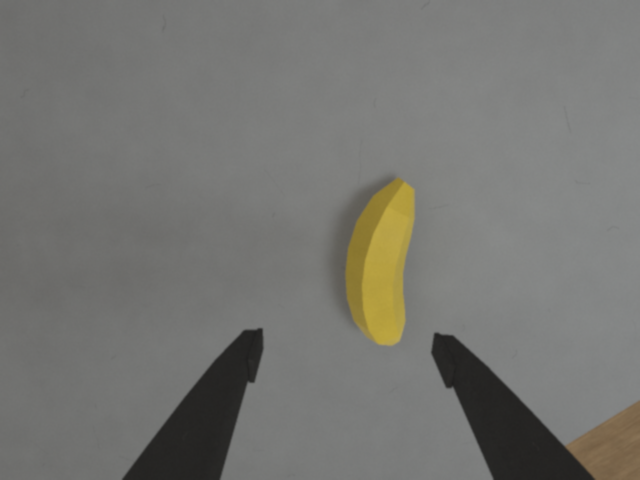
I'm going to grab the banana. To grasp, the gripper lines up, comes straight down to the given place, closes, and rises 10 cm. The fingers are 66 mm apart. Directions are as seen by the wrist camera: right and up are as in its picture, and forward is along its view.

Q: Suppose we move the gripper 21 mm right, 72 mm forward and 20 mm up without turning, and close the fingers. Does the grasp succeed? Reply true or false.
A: true

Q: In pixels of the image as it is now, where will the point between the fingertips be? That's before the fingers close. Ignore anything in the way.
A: (373, 271)

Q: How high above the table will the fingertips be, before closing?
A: 11 mm
